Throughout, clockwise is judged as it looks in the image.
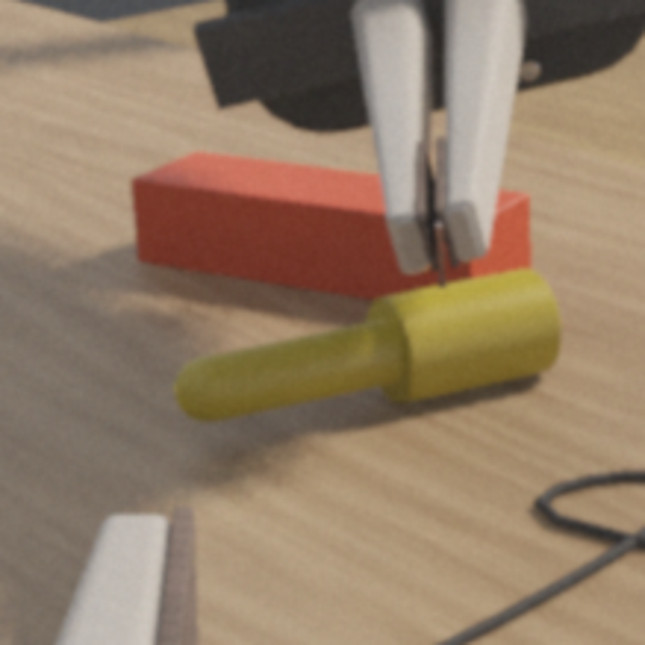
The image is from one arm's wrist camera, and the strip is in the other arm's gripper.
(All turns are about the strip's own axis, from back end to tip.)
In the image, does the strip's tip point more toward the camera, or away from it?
toward
